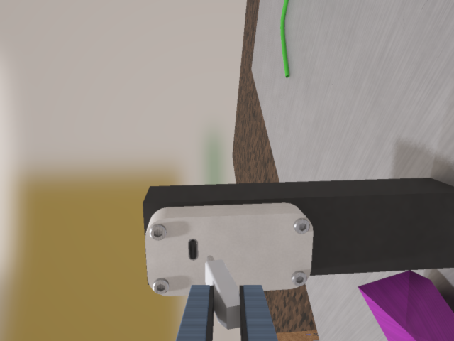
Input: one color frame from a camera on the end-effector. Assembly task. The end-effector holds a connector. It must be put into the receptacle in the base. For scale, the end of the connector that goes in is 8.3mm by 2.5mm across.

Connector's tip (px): [209, 264]
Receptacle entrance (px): [193, 249]
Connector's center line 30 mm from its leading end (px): [231, 313]
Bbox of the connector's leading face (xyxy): [206, 255, 213, 274]
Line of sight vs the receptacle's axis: 26.4 degrees
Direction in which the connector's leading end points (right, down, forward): [-0.26, -0.21, 0.94]
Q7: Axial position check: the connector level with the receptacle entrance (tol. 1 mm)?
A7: No
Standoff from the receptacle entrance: 12 mm
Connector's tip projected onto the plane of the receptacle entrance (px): [208, 251]
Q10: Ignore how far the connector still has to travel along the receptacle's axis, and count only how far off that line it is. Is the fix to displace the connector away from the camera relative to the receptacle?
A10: No
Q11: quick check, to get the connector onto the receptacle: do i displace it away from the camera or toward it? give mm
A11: toward the camera, 1 mm
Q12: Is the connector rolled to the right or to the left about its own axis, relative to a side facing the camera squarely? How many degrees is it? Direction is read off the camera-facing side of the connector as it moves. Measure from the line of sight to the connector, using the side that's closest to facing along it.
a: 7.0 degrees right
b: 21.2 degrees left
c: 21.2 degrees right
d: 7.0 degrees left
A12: c
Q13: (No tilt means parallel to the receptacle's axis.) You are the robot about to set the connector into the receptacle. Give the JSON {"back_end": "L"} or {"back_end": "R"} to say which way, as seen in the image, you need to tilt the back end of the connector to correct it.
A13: {"back_end": "L"}
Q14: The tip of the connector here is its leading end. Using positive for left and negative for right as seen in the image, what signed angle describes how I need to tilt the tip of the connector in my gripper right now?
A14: -9.6°
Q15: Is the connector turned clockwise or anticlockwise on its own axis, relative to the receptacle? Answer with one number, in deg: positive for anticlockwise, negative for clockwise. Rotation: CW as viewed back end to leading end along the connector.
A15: 0.0
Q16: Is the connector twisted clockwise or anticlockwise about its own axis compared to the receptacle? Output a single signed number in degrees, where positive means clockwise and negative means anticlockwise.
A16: 0.0
